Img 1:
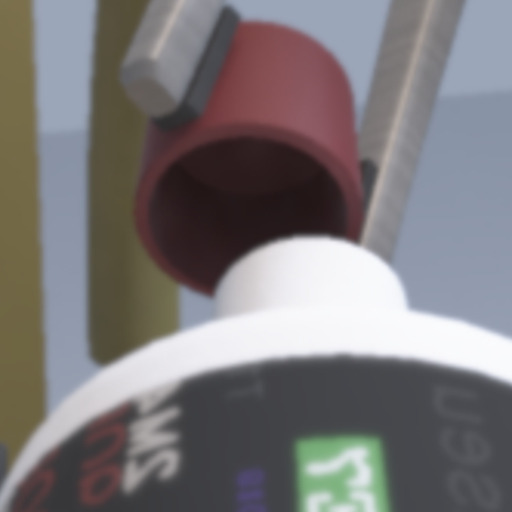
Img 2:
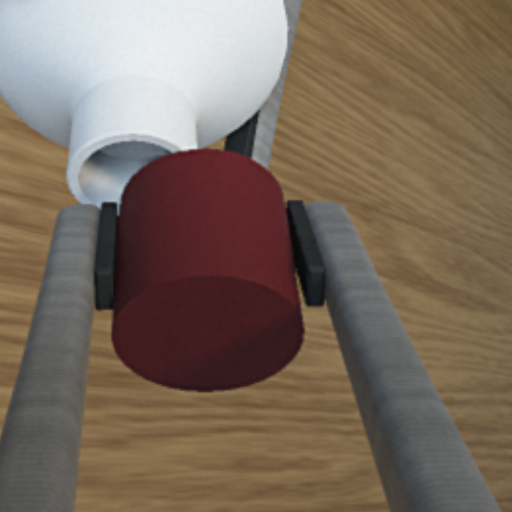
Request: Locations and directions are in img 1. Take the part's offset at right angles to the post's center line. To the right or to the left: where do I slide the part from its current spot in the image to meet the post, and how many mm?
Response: To the right, 6.3 mm
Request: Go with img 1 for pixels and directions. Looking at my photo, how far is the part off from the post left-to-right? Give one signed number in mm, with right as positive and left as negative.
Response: -6.3 mm
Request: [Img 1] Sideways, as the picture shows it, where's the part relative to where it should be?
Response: Too far left
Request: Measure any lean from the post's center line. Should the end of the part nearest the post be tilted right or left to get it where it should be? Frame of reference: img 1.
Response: right
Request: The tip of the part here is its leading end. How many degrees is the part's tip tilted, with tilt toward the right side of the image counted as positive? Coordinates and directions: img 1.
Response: -2°
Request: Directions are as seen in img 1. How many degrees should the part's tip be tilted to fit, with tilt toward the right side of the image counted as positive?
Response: 2°
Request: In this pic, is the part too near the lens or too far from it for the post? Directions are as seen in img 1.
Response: Too near
